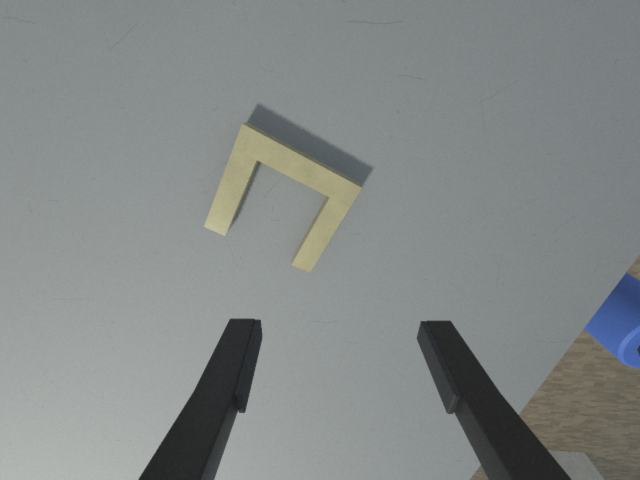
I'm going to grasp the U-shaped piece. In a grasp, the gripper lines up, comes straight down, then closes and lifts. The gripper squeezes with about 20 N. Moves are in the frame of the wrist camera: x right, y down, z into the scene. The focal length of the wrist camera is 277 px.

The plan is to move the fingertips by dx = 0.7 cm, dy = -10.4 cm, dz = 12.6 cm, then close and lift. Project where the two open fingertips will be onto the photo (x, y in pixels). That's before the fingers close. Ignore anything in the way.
(301, 154) and (372, 156)

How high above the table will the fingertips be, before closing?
0.8 cm

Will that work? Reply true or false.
false
